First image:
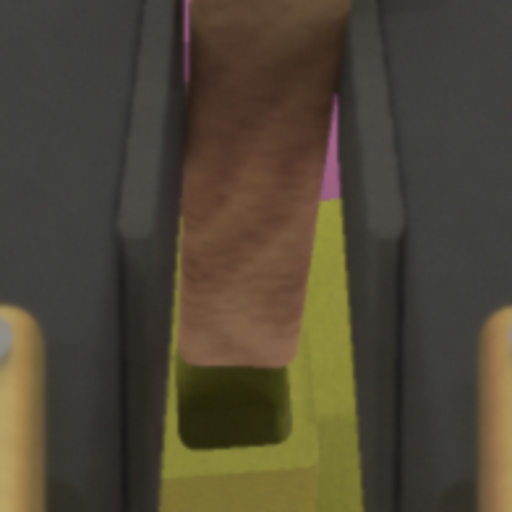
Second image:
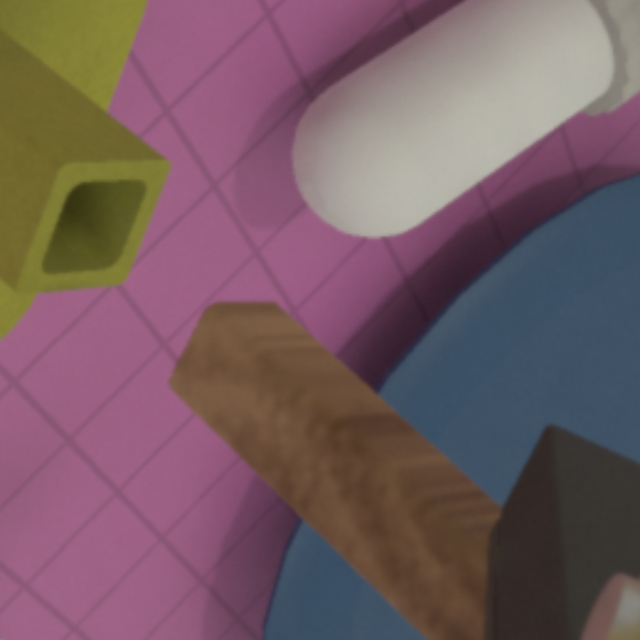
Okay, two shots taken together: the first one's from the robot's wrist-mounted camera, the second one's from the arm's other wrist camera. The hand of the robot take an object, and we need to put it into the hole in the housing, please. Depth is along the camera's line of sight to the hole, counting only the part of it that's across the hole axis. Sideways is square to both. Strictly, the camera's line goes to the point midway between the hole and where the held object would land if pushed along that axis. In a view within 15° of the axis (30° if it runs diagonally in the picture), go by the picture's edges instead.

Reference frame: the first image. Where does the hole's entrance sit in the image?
(232, 390)

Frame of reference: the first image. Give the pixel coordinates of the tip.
(238, 308)

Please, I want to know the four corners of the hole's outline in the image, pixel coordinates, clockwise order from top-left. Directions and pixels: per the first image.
(173, 338), (284, 330), (294, 443), (178, 452)

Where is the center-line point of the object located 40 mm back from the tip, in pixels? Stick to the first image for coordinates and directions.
(261, 48)

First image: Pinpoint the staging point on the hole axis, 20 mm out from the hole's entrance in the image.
(230, 284)

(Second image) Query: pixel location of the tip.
(221, 343)

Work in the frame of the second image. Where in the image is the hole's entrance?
(94, 226)

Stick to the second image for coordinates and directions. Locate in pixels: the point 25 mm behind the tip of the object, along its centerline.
(429, 538)

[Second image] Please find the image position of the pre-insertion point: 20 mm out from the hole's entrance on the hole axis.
(252, 356)

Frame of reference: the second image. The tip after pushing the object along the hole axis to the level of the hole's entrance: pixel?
(87, 232)

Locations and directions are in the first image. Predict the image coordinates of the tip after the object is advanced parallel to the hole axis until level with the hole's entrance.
(239, 397)

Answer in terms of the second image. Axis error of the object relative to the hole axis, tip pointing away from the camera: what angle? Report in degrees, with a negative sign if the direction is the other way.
0

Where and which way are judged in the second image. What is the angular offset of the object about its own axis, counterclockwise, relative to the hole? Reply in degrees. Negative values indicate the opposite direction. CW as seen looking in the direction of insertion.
-4

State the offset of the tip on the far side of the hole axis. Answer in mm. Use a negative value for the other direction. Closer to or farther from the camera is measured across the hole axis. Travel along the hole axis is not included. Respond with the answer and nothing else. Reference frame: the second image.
0

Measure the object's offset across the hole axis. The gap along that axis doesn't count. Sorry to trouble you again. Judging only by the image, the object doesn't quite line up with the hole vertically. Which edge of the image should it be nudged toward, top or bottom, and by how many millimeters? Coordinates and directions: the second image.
Top, 1 mm

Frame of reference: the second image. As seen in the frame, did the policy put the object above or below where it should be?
Below

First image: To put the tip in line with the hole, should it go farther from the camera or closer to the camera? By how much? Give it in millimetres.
Farther, 1 mm
